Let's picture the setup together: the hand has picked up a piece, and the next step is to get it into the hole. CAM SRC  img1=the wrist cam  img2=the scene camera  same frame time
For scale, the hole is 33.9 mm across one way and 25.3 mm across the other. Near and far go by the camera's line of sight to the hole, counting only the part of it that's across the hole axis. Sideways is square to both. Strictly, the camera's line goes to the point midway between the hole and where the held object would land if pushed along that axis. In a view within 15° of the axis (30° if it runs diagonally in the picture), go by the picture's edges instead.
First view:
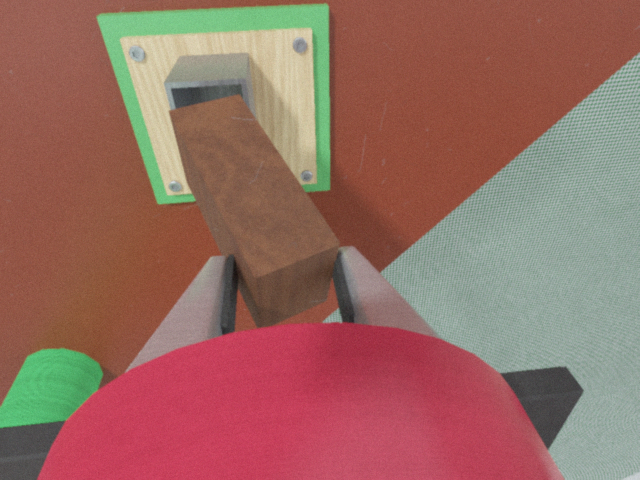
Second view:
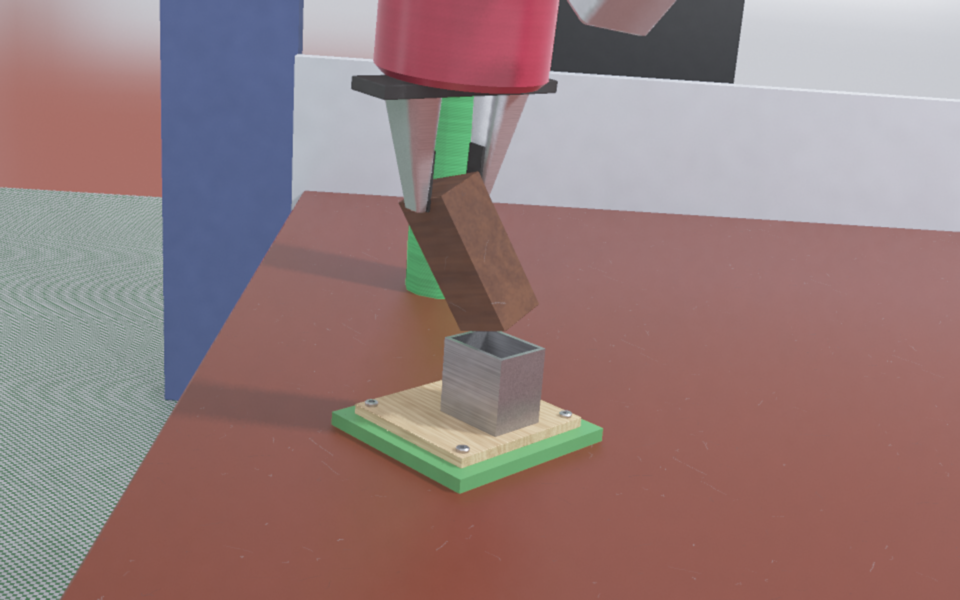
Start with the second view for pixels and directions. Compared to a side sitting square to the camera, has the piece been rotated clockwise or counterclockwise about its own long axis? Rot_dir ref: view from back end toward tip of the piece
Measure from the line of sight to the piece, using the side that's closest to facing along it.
counterclockwise
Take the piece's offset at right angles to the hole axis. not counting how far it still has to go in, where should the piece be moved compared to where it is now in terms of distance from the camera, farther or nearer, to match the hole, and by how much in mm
farther, 1.2 mm
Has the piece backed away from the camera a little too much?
No
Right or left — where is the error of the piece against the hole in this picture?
Right
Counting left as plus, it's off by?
-1.3 mm
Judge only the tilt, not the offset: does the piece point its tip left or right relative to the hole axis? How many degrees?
28° right
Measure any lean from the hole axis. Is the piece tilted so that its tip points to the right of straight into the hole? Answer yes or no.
yes
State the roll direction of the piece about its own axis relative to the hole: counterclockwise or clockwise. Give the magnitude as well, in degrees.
1° clockwise
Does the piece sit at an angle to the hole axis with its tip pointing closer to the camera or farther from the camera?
farther
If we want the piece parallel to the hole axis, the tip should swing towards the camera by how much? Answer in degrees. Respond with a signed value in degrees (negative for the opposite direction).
4
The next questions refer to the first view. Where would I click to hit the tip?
(211, 140)
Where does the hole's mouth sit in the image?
(214, 130)
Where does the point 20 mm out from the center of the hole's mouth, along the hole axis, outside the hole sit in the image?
(210, 153)
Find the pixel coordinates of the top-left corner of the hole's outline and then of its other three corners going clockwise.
(170, 88), (241, 84), (253, 167), (191, 172)
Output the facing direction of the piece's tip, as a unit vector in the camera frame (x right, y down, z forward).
[-0.48, -0.74, 0.47]
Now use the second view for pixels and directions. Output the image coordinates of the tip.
(499, 318)
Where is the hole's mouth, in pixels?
(494, 342)
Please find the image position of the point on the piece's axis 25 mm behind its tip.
(477, 271)
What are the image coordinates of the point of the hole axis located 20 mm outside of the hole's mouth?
(498, 302)
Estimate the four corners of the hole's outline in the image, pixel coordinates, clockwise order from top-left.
(450, 337), (488, 328), (539, 348), (501, 358)
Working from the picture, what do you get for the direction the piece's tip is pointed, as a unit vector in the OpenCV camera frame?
[0.41, 0.86, 0.31]
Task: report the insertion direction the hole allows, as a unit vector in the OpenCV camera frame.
[-0.07, 0.95, 0.29]
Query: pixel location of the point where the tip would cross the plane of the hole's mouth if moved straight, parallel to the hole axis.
(497, 343)
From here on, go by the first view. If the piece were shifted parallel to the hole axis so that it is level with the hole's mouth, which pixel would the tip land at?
(214, 126)
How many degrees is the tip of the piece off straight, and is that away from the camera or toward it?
9°, toward the camera
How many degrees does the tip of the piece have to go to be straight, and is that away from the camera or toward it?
9°, away from the camera
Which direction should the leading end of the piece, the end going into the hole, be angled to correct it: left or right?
right
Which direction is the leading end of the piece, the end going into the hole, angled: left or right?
left
